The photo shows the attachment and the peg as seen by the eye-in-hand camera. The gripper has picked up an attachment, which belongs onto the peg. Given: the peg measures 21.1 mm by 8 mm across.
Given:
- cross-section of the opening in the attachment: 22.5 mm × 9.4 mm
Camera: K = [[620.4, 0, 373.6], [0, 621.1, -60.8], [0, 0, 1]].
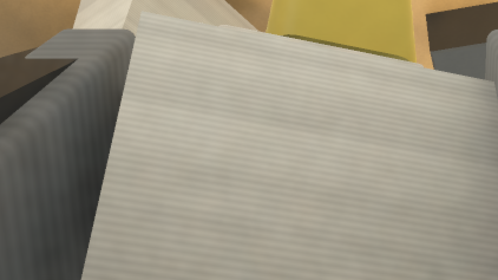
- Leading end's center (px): (313, 80)
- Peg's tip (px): (340, 67)
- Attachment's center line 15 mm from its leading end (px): (302, 181)
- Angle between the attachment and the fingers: 20°
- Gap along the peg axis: 3.3 mm
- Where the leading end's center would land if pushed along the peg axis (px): (315, 61)
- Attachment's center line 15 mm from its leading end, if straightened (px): (303, 182)
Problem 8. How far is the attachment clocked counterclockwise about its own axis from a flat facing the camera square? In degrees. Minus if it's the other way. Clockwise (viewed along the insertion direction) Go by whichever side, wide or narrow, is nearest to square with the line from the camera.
-7
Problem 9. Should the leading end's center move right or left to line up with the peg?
Right
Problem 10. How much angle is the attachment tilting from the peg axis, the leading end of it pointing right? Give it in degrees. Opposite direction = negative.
0
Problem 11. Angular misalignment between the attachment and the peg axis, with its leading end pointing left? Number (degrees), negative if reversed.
0
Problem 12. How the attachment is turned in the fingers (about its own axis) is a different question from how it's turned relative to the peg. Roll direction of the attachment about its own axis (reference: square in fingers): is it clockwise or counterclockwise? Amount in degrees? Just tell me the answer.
15° clockwise
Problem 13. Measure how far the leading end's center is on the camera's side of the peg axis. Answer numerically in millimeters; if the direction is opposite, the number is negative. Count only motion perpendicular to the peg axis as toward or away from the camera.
0.7
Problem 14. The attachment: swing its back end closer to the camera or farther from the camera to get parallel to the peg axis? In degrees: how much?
1° farther
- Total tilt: 1°
